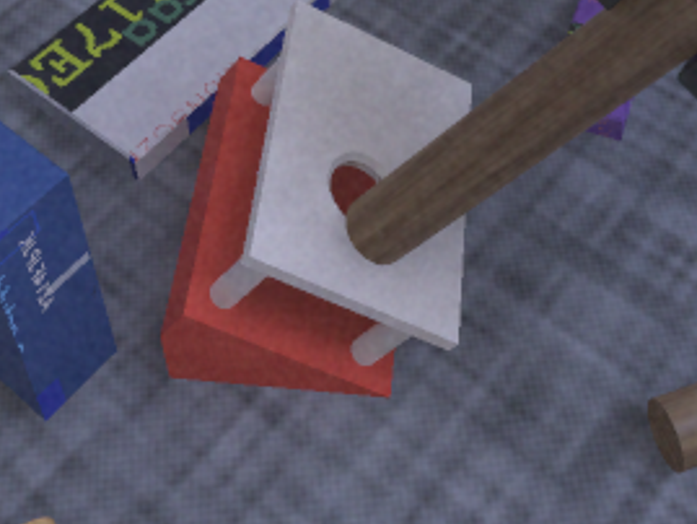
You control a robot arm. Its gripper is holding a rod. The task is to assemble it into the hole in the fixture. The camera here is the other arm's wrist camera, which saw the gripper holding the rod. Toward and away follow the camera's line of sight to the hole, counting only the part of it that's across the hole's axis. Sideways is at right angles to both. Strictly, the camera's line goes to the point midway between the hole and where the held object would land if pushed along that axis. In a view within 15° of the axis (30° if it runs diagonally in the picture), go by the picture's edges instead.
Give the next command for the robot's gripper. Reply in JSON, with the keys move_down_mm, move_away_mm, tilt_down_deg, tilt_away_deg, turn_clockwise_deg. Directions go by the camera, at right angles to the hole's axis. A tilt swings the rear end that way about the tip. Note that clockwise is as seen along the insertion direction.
{"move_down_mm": -6.2, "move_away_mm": 5.3, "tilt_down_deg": -2, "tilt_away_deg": 0, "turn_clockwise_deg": 0}
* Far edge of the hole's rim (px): [384, 174]
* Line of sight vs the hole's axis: 43.2°
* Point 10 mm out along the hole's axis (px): [396, 162]
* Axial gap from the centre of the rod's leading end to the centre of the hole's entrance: 2 mm
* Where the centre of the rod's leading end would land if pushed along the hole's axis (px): [370, 235]
